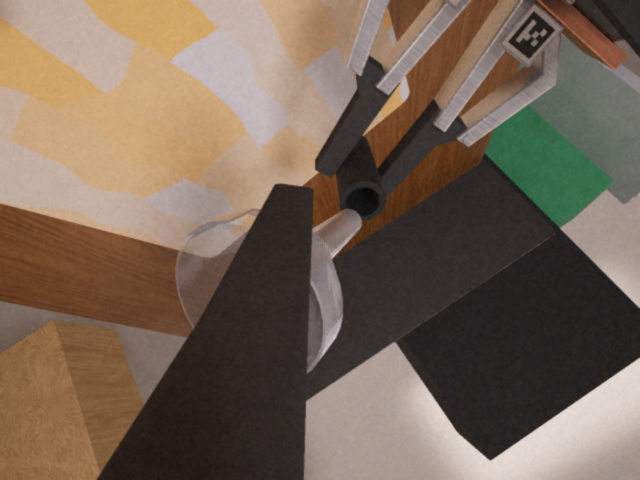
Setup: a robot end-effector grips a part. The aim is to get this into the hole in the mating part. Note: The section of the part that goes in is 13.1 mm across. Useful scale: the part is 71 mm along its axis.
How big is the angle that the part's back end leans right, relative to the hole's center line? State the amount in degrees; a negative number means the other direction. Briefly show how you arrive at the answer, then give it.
Tip at (349, 221)
30 mm back along its center line: (316, 247)
If it were straight, that would be at (357, 270)
The difference has a component of 35.1 px left
At about 2.88 px/mm, that's 35.1 / 2.88 = 12.2 mm
Its back end leans asin(12.2 / 30) = 24° that way, so its tip points right
Answer: -24
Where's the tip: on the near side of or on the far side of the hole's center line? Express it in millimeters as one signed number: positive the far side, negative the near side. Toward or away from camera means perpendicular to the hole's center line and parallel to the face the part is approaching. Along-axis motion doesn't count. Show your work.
Tip at (349, 221), hole at (362, 202)
Gap along the axis ≈ 16.7 mm
Pushed straight in, it lands at (346, 199)
Its miss has a component of 5.8 px to the near side
Scale that way ≈ 1.9 px/mm
Offset = 5.8 / 1.9 = 3.1 mm
Answer: -3.1
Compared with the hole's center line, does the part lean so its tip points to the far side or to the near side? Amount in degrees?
21° to the far side
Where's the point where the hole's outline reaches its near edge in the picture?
(360, 187)
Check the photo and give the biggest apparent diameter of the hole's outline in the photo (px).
35
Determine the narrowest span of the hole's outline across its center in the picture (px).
29
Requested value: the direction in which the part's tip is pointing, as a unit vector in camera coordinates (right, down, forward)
[0.44, -0.35, 0.83]
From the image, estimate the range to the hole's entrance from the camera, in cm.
17.3 cm
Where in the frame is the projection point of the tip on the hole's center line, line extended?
(367, 223)
